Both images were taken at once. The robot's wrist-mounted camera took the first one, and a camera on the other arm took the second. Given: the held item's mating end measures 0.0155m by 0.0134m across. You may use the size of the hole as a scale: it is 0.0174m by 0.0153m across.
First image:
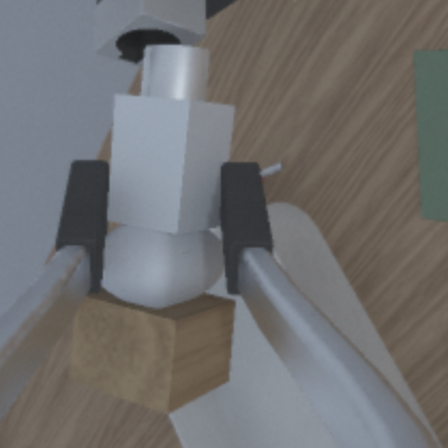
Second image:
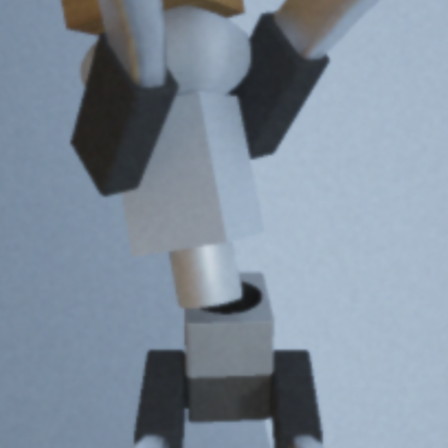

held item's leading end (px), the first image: (181, 48)
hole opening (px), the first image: (148, 45)
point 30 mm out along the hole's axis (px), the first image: (146, 163)
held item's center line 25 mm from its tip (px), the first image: (171, 155)
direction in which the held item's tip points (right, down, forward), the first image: [0.09, -0.99, 0.05]
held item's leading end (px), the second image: (210, 301)
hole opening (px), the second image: (226, 296)
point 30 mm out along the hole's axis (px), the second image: (226, 165)
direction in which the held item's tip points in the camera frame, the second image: [0.17, 0.98, 0.10]
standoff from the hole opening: 3.3 mm
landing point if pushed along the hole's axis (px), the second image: (210, 315)
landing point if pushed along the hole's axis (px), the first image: (181, 35)

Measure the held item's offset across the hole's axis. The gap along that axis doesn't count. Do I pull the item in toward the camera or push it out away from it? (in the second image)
Push it out away from the camera, 8.3 mm.

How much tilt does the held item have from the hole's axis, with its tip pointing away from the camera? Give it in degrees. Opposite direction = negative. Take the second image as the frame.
-22

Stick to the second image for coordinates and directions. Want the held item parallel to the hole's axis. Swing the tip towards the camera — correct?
no

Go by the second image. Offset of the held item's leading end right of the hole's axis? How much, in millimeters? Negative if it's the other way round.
-3.4

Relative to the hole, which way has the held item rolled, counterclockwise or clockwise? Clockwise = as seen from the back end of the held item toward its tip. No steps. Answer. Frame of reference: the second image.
clockwise

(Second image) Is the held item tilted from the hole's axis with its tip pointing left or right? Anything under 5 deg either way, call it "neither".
right

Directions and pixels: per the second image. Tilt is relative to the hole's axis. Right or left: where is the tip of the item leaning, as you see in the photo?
right

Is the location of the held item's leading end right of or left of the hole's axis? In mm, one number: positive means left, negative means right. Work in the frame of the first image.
-7.6
